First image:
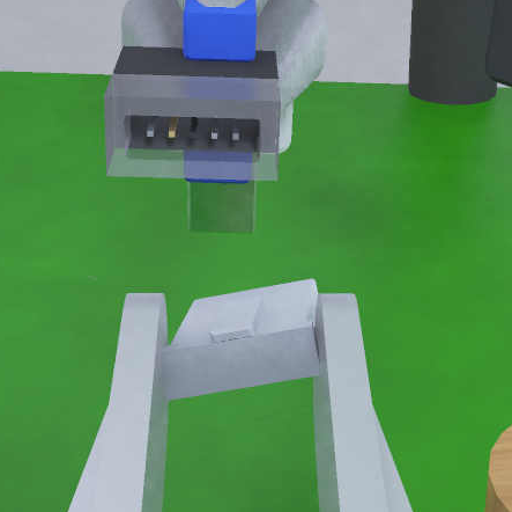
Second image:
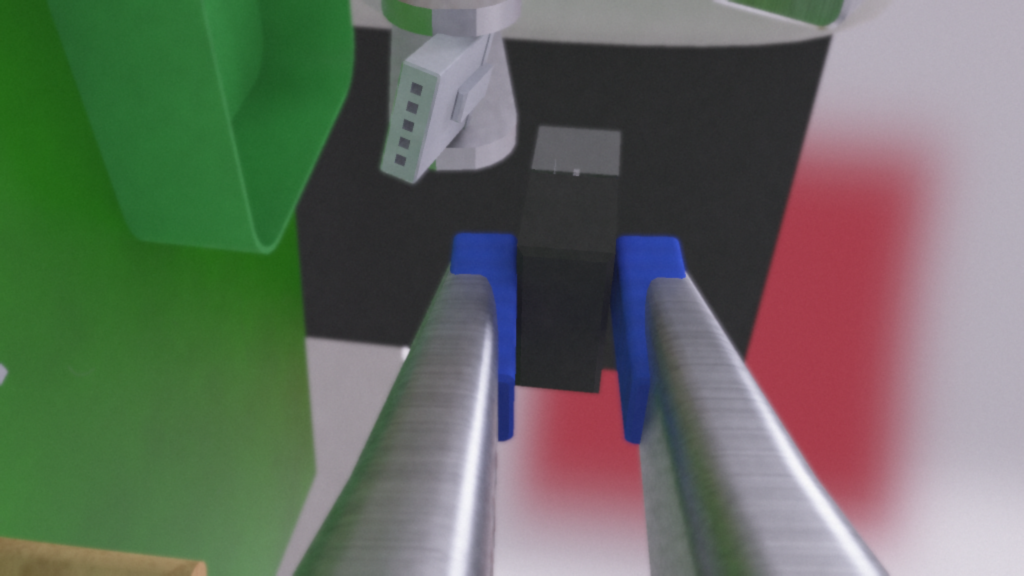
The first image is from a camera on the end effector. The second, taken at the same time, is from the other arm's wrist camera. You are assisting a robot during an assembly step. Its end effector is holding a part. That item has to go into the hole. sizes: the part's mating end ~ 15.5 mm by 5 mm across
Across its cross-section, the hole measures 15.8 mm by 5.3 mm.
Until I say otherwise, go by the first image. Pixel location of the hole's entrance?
[192, 139]
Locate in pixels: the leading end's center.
[257, 307]
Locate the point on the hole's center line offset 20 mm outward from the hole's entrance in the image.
[184, 201]
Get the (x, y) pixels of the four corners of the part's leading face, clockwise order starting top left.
[192, 299], [315, 277], [322, 316], [201, 337]
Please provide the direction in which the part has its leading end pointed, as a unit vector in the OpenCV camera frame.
[0.08, -0.30, 0.95]
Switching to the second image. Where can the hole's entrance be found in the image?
[574, 199]
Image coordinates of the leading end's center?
[408, 125]
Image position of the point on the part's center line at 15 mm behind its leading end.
[449, 84]
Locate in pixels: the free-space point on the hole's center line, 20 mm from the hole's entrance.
[583, 120]
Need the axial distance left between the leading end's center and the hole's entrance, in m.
0.001
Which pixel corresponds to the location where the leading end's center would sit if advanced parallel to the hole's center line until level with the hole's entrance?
[406, 130]
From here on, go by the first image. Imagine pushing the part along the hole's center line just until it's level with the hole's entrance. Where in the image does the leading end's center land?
[257, 303]
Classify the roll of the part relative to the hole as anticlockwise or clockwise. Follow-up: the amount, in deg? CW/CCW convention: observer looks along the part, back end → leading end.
14.3° anticlockwise
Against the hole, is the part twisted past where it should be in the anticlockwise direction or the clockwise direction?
anticlockwise
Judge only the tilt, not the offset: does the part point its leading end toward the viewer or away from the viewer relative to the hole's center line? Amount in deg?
9.7° away
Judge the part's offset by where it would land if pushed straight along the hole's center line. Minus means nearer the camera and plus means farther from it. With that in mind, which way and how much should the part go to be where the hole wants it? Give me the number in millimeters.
-21 mm
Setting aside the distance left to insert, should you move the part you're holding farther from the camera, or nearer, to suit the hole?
Nearer
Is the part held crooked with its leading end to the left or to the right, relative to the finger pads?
Right
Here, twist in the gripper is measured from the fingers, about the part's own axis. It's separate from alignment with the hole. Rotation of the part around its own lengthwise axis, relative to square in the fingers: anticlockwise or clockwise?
Anticlockwise
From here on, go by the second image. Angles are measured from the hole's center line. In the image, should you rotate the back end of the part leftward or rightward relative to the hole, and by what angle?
Leftward, 10.9°
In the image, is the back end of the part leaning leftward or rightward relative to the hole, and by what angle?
Rightward, 10.9°
